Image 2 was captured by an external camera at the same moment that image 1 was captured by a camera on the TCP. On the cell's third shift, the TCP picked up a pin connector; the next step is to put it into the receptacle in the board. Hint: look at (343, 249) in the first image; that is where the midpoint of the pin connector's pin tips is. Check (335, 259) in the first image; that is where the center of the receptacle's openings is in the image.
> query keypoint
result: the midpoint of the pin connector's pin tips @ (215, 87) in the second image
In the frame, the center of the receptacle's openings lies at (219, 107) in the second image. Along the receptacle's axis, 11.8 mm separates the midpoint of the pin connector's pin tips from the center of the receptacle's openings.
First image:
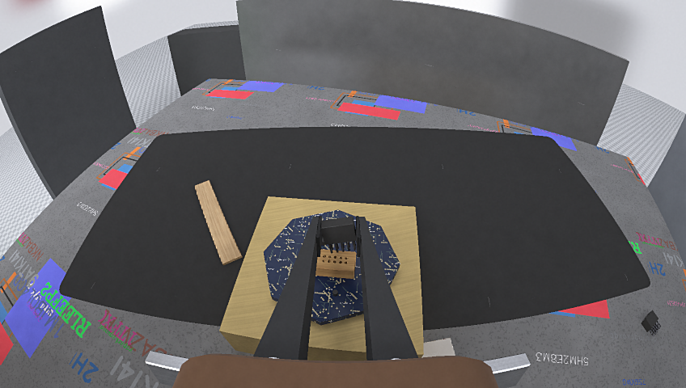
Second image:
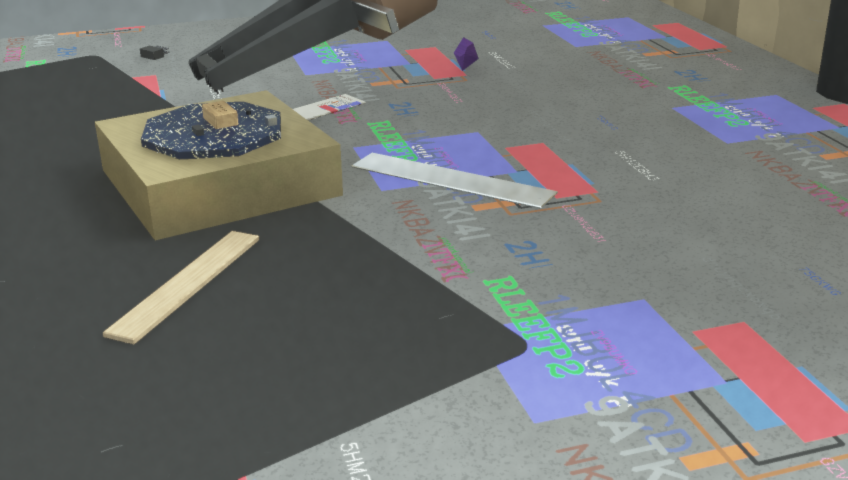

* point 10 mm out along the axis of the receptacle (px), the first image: (334, 249)
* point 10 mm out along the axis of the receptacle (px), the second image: (217, 93)
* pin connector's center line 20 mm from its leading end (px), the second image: (207, 61)
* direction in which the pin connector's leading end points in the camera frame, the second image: [0.09, 0.72, 0.69]
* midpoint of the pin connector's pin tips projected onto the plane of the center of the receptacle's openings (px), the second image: (217, 105)
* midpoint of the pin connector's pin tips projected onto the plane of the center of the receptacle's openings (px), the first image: (343, 260)

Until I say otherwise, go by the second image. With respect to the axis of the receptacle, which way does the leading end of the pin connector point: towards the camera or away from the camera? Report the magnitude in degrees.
away, 15°

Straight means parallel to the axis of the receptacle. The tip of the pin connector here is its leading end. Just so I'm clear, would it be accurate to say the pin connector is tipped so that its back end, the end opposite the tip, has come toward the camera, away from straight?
Yes

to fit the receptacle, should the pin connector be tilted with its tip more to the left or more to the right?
left

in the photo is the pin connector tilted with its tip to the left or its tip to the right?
right

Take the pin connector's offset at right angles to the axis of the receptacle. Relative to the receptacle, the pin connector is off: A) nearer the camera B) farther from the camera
B

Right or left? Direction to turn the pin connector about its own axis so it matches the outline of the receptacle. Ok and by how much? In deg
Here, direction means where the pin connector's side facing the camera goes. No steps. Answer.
left, 6°

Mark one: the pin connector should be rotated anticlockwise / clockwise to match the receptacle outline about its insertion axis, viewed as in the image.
clockwise

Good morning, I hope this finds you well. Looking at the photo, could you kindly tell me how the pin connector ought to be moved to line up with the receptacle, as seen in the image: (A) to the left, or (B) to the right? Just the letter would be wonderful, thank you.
B

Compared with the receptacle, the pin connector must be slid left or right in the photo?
Right
